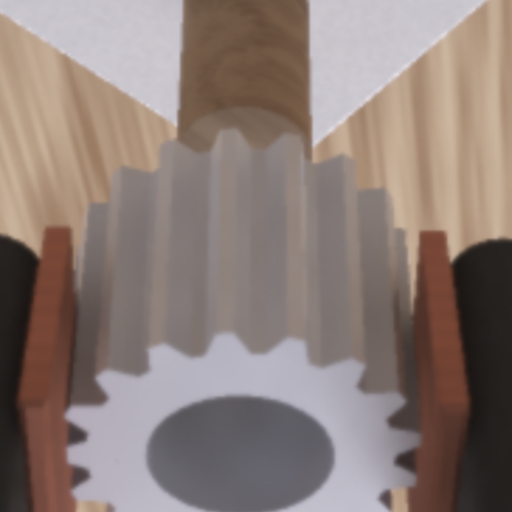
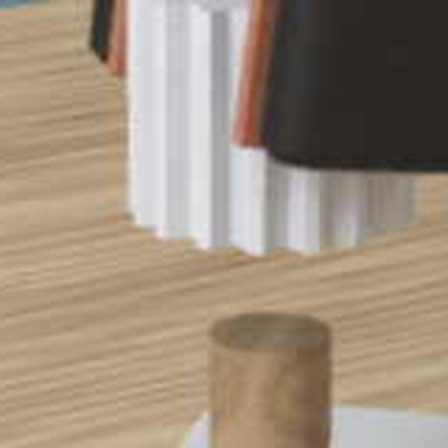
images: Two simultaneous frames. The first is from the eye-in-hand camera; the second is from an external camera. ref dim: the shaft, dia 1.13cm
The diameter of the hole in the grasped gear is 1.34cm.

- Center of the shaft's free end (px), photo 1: (244, 159)
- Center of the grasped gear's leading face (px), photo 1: (242, 254)
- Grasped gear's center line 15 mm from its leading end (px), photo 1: (241, 399)
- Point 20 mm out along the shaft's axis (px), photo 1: (241, 338)
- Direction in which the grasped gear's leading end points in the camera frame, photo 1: [0.01, -0.74, 0.68]
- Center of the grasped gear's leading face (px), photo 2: (273, 211)
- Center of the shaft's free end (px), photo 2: (270, 332)
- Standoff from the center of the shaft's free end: 11.3 mm
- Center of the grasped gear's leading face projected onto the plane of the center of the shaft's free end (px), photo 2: (273, 331)
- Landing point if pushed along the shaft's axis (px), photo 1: (243, 156)
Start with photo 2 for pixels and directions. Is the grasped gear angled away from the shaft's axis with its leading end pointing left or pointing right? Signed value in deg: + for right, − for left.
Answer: 0
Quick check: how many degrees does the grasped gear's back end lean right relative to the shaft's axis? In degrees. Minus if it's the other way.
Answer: 0
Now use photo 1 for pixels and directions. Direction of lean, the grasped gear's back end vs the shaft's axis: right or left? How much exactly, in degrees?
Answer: 0 degrees
